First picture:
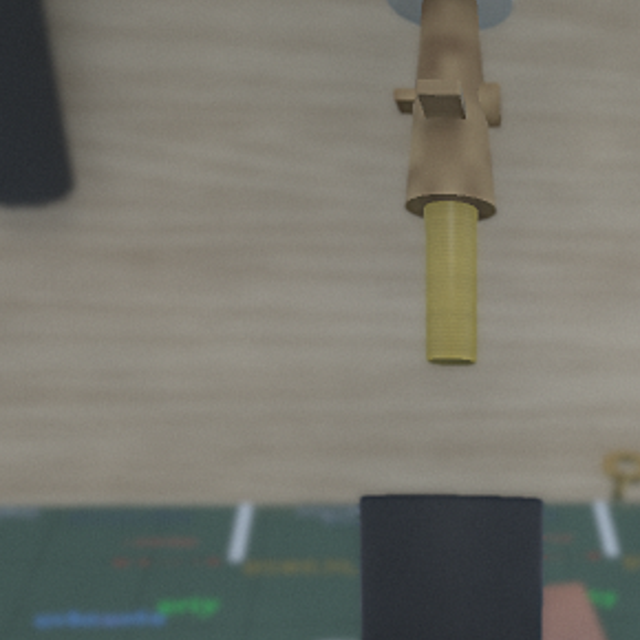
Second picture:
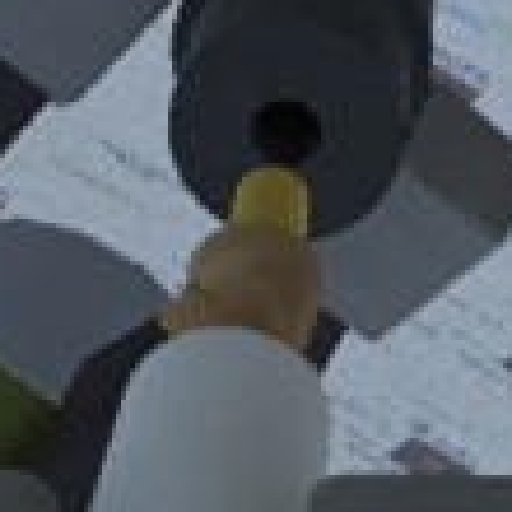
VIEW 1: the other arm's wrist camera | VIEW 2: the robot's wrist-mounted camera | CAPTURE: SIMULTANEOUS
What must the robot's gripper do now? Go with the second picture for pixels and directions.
It's lined up and straight, so guide it straight in.
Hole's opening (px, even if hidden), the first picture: (452, 497)
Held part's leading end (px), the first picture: (451, 362)
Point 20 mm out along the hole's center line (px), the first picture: (451, 238)
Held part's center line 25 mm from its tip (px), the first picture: (450, 28)
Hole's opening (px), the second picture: (285, 133)
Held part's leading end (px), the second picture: (272, 198)
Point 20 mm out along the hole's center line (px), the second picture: (258, 266)
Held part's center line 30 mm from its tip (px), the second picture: (220, 455)
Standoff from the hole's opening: 11 mm
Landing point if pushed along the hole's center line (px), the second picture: (285, 133)
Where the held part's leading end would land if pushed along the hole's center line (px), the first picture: (452, 497)
